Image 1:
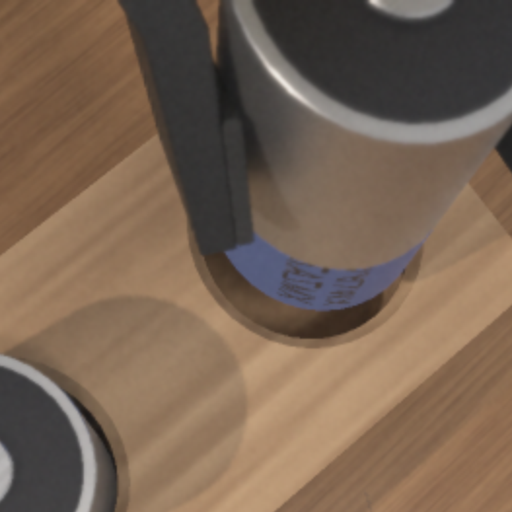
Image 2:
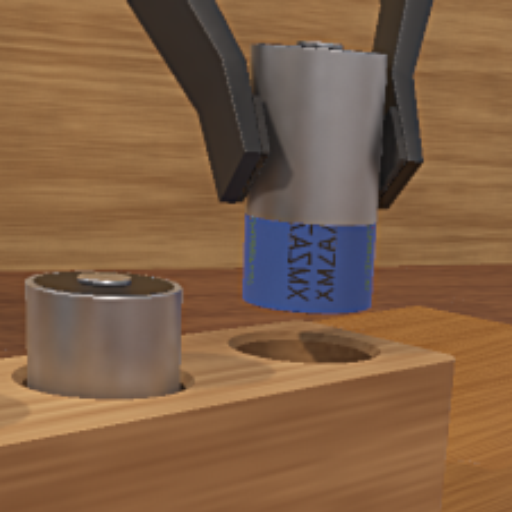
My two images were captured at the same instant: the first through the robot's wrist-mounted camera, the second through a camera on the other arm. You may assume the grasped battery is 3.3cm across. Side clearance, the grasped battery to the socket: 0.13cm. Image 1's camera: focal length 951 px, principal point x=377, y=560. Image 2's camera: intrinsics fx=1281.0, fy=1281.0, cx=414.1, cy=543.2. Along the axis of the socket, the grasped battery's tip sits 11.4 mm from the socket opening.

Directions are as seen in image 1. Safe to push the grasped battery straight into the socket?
Yes. It's lined up and straight, so slide it straight in.
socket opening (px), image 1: x=308, y=228
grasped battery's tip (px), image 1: x=317, y=204
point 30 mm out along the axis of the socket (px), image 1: x=335, y=154
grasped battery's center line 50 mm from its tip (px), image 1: x=381, y=26
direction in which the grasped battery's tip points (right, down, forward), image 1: [-0.19, 0.00, 0.98]
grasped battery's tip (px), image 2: x=306, y=302
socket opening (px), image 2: x=304, y=346
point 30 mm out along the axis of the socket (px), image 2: x=310, y=228
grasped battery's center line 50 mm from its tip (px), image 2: x=316, y=97
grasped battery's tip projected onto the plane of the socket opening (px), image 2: x=304, y=346
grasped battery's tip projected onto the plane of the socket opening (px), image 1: x=308, y=228
